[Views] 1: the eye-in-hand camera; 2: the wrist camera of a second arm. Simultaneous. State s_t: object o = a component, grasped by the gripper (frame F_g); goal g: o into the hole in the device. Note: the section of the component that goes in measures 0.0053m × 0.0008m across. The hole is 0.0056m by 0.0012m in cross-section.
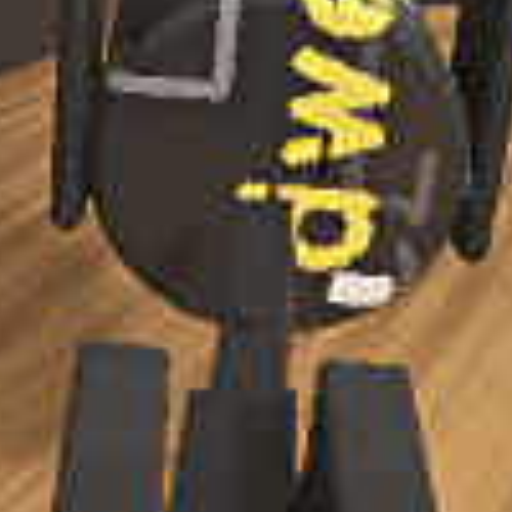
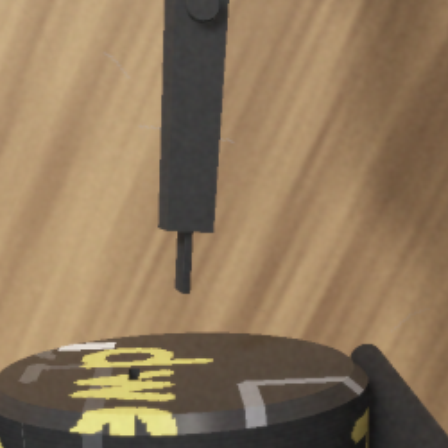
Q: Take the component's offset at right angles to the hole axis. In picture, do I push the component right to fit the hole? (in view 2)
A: No
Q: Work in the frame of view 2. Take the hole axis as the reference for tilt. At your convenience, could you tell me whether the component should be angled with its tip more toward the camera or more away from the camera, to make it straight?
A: Away
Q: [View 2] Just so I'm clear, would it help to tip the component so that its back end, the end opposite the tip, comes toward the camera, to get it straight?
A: Yes
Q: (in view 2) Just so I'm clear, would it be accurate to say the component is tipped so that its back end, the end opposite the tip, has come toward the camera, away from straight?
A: No
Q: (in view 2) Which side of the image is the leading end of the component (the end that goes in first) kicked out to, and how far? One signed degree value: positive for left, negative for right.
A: 5°
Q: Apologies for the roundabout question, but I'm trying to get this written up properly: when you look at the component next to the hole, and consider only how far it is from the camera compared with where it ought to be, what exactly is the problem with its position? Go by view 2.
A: It's too far from the camera
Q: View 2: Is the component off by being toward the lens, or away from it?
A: Away from the lens, 1.3 mm.
